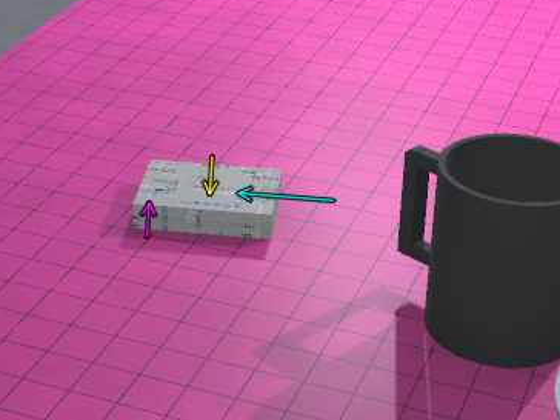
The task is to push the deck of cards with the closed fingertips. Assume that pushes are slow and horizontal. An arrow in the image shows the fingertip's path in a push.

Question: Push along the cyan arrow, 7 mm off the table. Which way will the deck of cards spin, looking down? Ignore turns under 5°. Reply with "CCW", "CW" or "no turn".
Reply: CCW
